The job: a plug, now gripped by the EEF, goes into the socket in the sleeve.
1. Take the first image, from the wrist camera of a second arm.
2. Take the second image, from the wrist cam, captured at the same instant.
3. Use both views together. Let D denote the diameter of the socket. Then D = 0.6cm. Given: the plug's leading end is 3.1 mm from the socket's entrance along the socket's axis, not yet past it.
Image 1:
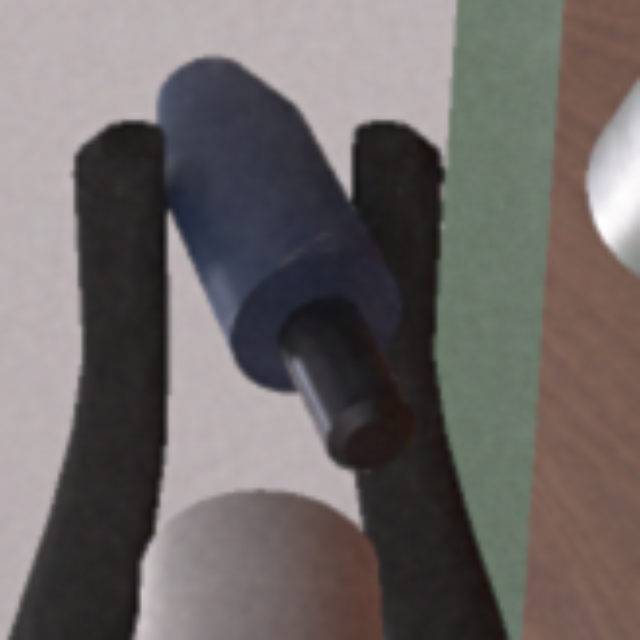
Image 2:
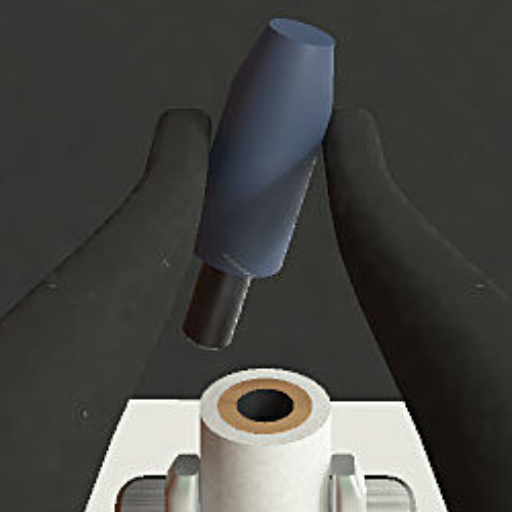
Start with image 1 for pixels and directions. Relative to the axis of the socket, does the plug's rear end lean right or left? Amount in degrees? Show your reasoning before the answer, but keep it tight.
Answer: Tip at (376, 444)
30 mm back along its center line: (230, 148)
If it were straight, that would be at (357, 135)
The difference has a component of 127.5 px left
At about 14.76 px/mm, that's 127.5 / 14.76 = 8.6 mm
Its rear end leans asin(8.6 / 30) = 17° that way, so its tip points right
Final answer: 17° left
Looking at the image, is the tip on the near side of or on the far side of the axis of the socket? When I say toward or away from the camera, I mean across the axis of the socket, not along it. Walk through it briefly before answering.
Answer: Tip at (376, 444), socket at (260, 576)
Gap along the axis ≈ 3.1 mm
Pushed straight in, it lands at (378, 483)
Its miss has a component of 89.9 px to the near side
Scale that way ≈ 12.8 px/mm
Offset = 89.9 / 12.8 = 7.0 mm
Final answer: near side
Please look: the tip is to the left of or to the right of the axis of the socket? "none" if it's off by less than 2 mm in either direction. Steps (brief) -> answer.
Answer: Tip at (376, 444), socket at (260, 576)
Gap along the axis ≈ 3.1 mm
Pushed straight in, it lands at (378, 483)
Its miss has a component of 120.5 px right
Scale that way ≈ 17.66 px/mm
Offset = 120.5 / 17.66 = 6.8 mm
Final answer: right
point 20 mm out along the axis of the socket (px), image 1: (260, 345)
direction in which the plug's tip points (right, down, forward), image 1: [0.29, 0.48, -0.83]
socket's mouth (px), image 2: (265, 405)
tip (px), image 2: (204, 339)
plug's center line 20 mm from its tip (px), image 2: (257, 173)
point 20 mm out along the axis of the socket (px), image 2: (265, 223)
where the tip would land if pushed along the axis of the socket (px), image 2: (204, 366)
